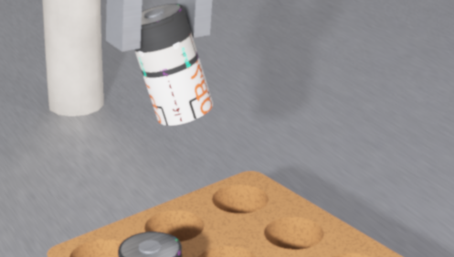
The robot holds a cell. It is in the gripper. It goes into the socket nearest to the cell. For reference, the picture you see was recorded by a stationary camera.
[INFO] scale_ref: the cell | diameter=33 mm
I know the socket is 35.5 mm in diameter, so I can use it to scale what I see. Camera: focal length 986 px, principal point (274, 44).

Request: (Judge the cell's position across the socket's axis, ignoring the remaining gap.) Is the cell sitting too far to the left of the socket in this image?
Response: No
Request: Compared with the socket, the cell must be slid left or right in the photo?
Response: Left
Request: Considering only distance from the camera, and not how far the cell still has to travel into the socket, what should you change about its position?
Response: Move it closer to the camera
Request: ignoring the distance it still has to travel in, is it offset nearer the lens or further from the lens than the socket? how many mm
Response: further from the lens, 4.7 mm
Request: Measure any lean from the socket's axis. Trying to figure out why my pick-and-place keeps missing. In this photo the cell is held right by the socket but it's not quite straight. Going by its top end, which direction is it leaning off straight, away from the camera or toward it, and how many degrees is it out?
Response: Away from the camera, 3.5°
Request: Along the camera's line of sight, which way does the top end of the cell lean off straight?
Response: Away from the camera
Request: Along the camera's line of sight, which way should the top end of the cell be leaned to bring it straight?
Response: Toward the camera
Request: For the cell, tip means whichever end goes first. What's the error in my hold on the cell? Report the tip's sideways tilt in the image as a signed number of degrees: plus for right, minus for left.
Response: 15.6°
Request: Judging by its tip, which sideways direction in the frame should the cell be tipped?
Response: Left
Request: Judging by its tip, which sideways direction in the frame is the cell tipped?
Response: Right
